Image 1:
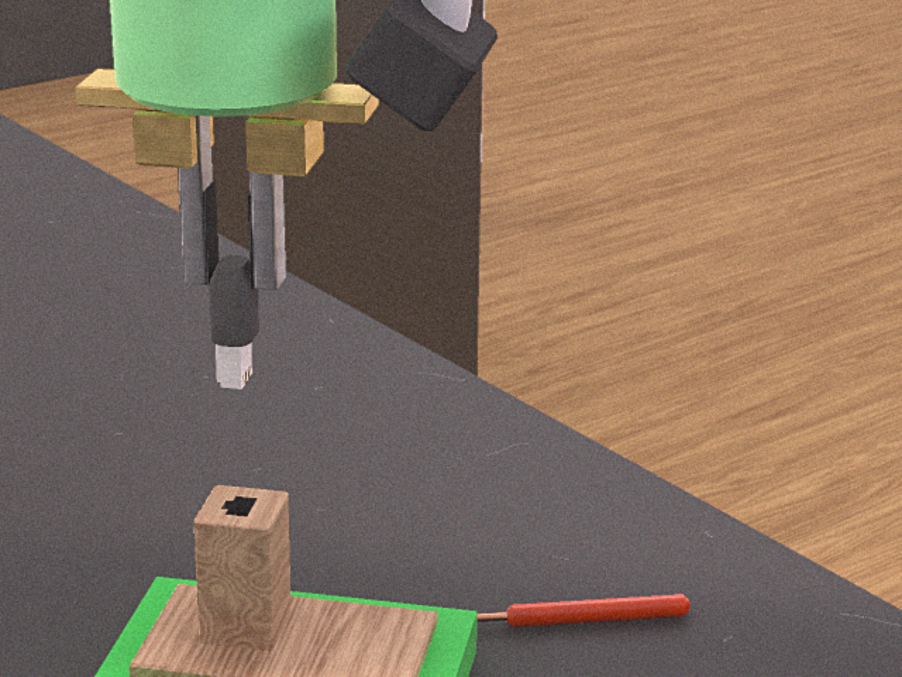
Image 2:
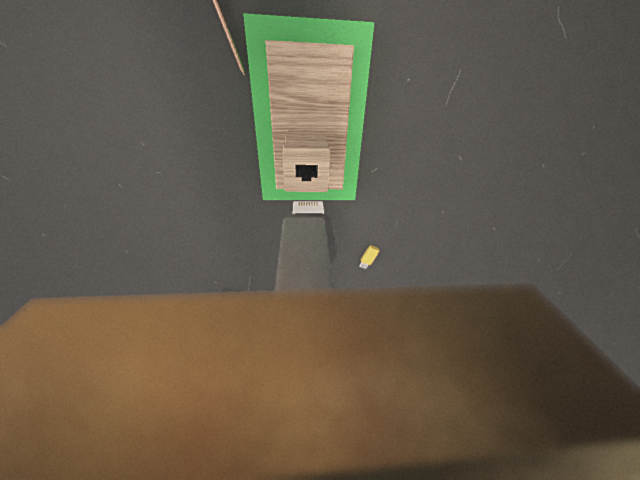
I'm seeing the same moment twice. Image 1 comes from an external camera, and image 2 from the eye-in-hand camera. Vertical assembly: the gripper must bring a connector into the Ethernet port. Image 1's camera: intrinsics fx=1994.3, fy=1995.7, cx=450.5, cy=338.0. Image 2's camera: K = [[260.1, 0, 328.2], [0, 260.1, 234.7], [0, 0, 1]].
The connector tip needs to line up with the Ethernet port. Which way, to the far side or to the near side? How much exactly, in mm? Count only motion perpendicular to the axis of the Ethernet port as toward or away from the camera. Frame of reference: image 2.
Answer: 0 mm
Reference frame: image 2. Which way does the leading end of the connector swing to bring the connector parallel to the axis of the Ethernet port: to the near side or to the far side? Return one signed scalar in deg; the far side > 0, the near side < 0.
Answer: -0.4
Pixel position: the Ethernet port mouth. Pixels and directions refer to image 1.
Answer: (241,506)
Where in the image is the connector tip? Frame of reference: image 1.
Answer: (236,380)
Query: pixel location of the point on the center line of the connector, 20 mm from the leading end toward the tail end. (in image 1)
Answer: (234,321)
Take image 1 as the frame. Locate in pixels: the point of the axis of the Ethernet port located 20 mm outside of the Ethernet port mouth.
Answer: (239,449)
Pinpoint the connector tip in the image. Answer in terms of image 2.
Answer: (308,208)
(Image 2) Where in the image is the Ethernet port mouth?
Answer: (306,171)
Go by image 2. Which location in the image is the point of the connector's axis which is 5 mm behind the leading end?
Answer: (308,214)
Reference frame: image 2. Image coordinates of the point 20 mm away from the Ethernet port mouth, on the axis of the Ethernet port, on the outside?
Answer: (307,185)
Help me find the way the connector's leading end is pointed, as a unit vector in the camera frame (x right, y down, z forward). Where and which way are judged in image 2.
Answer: [-0.08, -0.54, 0.83]
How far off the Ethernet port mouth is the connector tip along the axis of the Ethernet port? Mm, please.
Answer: 44 mm
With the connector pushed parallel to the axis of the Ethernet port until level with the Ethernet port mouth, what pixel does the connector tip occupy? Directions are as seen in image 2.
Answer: (306,171)
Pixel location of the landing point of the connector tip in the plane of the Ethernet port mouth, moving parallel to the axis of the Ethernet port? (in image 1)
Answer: (241,506)
